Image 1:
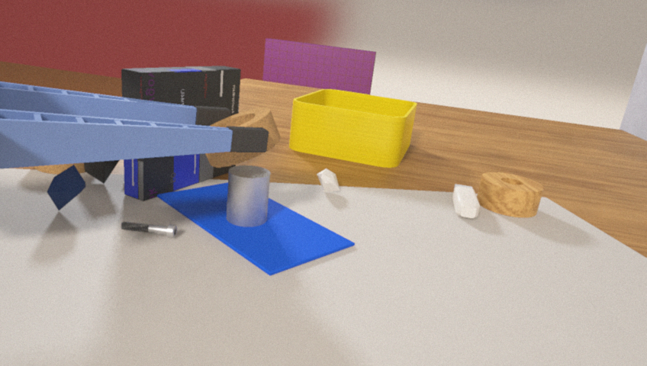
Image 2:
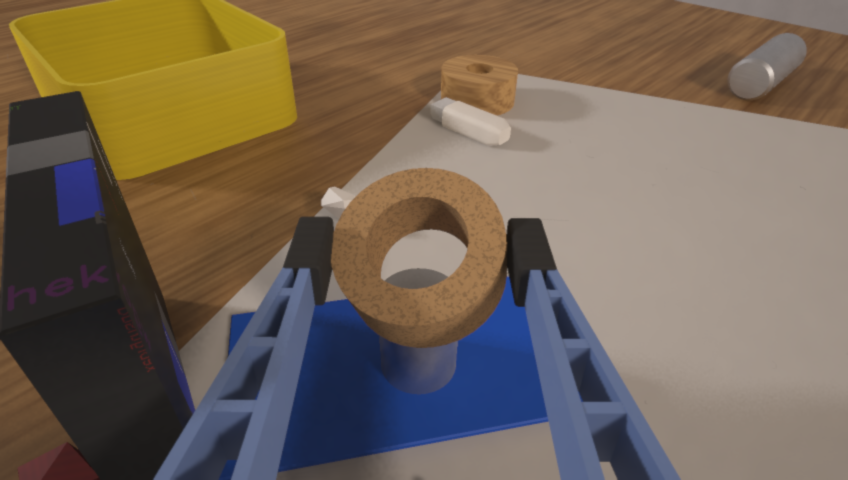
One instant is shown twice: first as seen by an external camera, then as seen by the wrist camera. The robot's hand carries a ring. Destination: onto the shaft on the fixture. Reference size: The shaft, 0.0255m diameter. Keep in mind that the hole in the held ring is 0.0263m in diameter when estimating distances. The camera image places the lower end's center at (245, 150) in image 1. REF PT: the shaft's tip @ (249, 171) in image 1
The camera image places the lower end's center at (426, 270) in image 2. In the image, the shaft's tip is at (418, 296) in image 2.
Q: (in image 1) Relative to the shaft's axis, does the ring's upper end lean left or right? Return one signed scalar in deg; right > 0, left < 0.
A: -25

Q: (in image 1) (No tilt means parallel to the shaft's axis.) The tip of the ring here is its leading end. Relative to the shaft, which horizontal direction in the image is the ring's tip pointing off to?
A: Right

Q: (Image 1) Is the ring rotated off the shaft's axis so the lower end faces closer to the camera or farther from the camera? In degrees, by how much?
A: Farther, 1 degree

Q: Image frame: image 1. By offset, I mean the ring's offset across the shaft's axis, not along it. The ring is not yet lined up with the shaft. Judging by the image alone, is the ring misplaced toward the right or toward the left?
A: Toward the left

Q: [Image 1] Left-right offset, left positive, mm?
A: 3 mm

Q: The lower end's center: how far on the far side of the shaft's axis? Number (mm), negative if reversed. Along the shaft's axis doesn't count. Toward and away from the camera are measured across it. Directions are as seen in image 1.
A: -4
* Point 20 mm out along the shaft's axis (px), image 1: (251, 140)
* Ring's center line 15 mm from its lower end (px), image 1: (236, 127)
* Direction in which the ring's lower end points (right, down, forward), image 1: [0.31, 0.87, 0.38]
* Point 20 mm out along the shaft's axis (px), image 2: (419, 245)
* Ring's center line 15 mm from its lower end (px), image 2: (418, 246)
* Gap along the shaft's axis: 14 mm
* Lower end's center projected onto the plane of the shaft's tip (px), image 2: (426, 306)
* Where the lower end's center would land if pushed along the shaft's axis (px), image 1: (244, 173)
